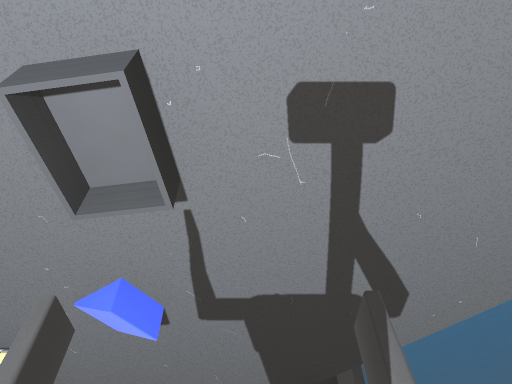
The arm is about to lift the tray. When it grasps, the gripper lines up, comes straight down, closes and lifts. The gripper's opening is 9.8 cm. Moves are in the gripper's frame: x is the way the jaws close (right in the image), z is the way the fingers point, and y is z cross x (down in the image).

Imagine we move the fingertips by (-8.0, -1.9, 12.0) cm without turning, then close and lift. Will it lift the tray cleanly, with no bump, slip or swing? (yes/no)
yes
